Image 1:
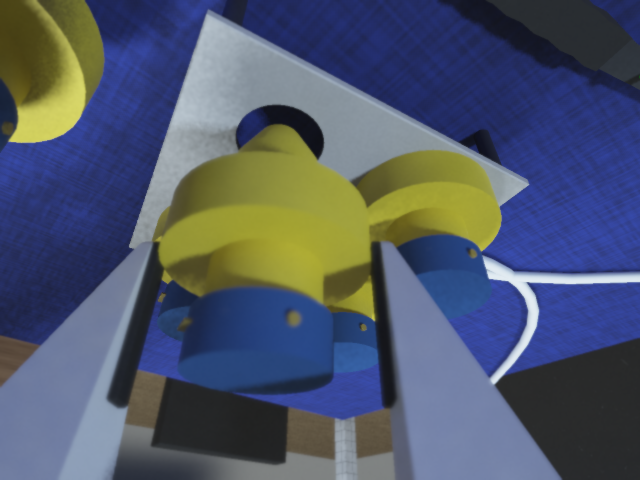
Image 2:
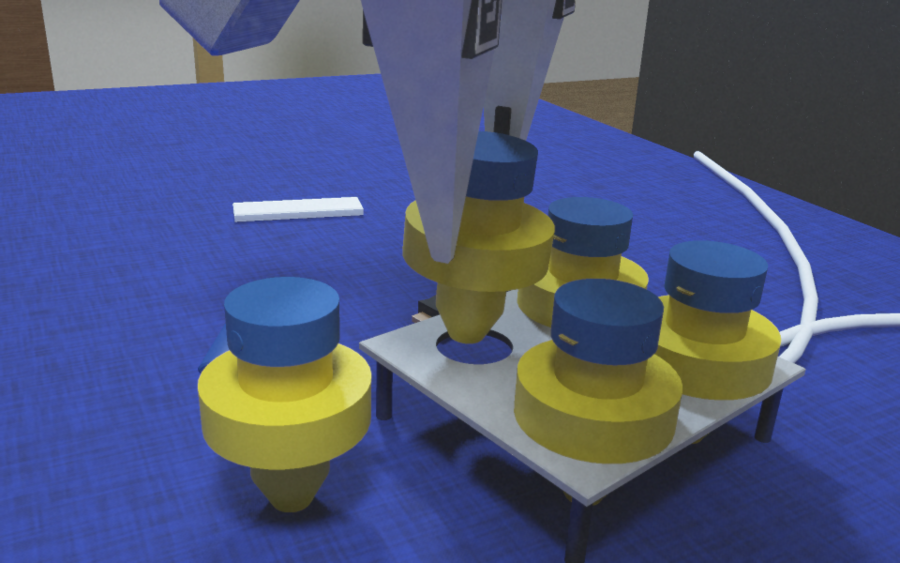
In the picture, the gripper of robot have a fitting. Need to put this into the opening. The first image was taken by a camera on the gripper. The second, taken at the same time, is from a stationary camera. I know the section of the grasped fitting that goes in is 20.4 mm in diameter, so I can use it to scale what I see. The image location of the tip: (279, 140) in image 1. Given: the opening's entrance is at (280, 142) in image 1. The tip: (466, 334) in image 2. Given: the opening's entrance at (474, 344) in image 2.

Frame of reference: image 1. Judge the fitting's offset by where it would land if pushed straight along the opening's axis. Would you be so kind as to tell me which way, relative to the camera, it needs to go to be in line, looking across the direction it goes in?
Away from the camera
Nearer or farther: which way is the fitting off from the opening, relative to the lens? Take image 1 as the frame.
Nearer
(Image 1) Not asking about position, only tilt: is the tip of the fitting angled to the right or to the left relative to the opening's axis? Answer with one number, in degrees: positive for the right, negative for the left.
0
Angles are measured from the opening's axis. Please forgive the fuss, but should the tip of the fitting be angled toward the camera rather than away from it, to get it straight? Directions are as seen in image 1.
No
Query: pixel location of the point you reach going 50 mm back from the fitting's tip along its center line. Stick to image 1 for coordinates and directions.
(261, 326)
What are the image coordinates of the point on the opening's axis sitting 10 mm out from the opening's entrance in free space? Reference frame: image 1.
(277, 168)
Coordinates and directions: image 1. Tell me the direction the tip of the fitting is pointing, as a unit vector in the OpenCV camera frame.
[0.01, -0.83, 0.56]
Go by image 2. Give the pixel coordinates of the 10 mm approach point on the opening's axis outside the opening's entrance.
(476, 315)
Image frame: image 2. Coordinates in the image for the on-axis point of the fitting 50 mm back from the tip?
(485, 177)
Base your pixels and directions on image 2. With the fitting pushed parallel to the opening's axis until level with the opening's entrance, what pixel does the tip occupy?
(465, 342)
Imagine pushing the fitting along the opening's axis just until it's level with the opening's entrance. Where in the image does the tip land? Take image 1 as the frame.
(280, 134)
